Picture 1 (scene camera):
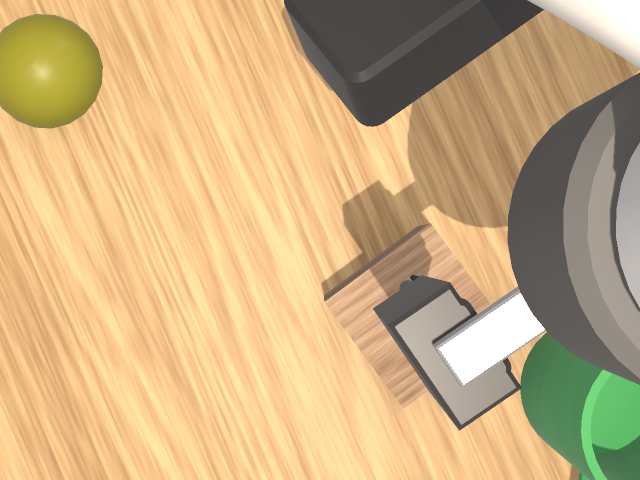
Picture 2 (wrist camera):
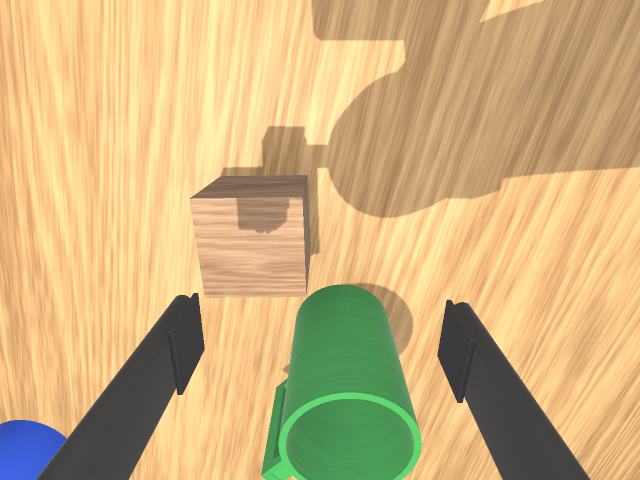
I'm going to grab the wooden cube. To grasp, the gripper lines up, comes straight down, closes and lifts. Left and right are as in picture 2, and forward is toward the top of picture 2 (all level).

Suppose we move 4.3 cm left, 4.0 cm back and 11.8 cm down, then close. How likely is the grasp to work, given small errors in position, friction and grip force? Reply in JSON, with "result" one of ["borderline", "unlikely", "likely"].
{"result": "borderline"}

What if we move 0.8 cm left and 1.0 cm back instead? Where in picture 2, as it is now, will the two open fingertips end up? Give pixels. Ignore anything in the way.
(179, 349) and (410, 356)

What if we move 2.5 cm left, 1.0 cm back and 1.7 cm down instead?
(150, 317) and (350, 323)
